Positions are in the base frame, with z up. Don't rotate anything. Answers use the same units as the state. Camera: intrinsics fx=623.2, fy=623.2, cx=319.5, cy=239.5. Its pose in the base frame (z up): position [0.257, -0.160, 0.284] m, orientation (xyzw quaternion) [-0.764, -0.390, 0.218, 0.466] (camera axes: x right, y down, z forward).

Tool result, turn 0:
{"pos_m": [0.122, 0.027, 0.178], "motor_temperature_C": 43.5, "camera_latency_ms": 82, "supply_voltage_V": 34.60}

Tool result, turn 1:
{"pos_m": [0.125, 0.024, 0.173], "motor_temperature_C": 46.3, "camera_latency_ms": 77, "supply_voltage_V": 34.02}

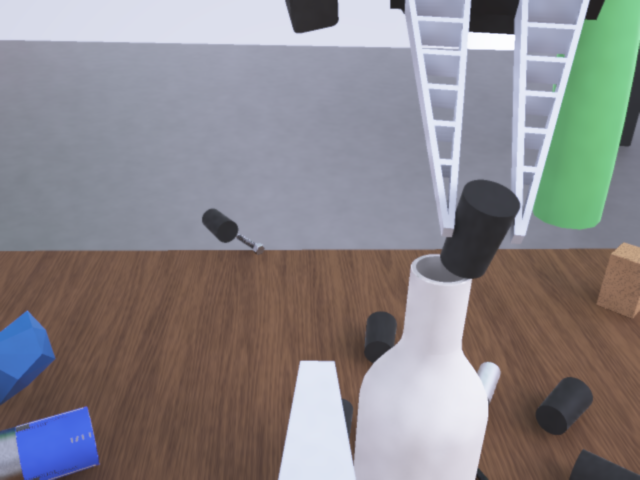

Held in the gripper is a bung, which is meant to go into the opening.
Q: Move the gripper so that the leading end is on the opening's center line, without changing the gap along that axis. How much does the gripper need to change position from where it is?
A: [-0.005, -0.007, 0.000]
